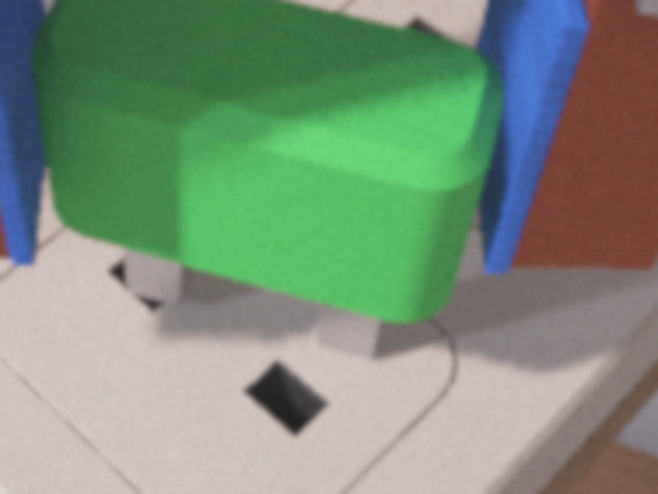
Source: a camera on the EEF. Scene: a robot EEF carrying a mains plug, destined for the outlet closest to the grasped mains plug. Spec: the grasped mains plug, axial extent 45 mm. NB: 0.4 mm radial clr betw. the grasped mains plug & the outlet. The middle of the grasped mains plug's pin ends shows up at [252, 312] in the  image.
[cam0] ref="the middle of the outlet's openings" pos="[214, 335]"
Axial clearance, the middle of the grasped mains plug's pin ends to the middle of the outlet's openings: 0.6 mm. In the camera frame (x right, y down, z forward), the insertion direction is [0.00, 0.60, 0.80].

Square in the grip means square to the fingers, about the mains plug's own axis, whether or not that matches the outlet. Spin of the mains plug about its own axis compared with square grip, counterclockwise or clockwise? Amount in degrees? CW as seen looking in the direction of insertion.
clockwise, 16.7 deg

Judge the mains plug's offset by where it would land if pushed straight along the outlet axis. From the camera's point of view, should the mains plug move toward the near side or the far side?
Toward the near side.

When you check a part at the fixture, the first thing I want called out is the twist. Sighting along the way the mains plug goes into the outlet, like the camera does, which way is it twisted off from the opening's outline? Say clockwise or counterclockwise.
counterclockwise

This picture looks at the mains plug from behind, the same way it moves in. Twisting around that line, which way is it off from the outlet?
Counterclockwise.

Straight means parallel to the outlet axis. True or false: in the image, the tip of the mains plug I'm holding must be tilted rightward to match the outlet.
True

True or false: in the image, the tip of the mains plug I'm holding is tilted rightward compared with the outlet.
False

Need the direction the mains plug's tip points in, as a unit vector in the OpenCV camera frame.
[-0.03, 0.59, 0.81]

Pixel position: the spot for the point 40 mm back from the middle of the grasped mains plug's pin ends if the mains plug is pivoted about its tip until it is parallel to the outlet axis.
[252, 83]

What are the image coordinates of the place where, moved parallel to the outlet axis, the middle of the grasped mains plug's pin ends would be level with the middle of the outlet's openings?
[252, 315]

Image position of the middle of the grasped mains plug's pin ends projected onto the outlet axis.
[214, 332]
